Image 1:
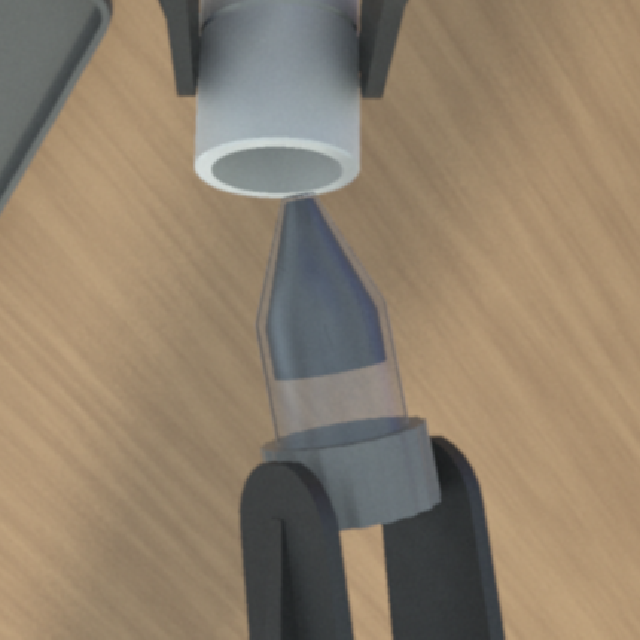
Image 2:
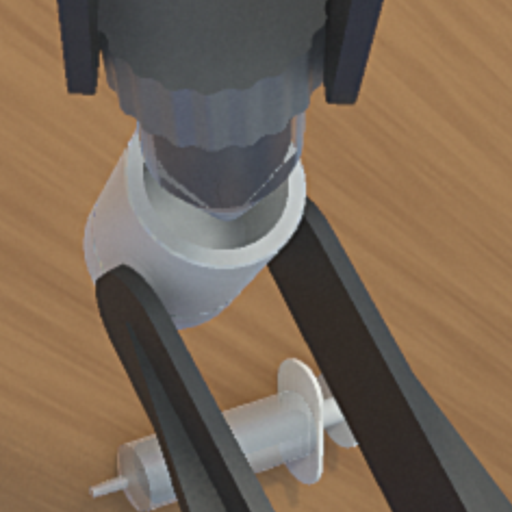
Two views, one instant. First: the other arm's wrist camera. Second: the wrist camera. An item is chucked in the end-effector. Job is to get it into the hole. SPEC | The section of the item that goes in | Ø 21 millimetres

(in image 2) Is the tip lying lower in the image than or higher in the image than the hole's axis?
lower
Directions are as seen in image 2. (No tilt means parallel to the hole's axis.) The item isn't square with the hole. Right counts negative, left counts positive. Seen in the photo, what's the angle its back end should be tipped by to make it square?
-17°
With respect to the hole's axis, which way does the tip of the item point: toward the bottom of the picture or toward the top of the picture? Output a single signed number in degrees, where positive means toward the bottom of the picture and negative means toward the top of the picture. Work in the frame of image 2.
6
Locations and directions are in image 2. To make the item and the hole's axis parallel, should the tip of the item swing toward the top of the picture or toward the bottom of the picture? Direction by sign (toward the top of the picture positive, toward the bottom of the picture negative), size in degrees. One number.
6
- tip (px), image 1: (298, 195)
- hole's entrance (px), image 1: (276, 171)
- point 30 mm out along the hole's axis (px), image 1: (274, 350)
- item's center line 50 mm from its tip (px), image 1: (356, 508)
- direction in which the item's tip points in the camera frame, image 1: [-0.18, -0.98, 0.03]
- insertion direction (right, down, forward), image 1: [0.03, -0.96, 0.28]
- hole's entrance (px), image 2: (216, 178)
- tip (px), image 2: (226, 203)
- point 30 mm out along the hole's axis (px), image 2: (279, 90)
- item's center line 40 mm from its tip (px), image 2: (214, 43)
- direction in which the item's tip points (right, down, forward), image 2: [0.09, 0.39, 0.92]
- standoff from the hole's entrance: 6.0 mm
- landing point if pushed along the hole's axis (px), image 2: (215, 218)
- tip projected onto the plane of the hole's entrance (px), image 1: (298, 160)
